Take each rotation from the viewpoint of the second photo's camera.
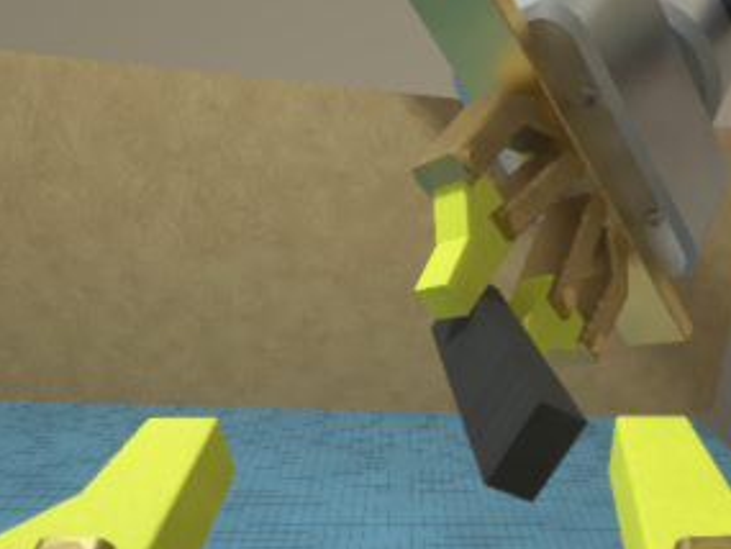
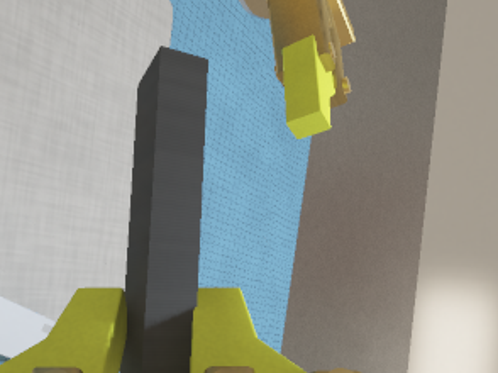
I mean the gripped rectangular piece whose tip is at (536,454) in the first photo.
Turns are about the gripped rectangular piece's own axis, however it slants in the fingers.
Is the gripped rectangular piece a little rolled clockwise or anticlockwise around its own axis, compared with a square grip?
Clockwise

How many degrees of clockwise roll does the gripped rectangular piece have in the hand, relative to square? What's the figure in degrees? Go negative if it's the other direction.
+24
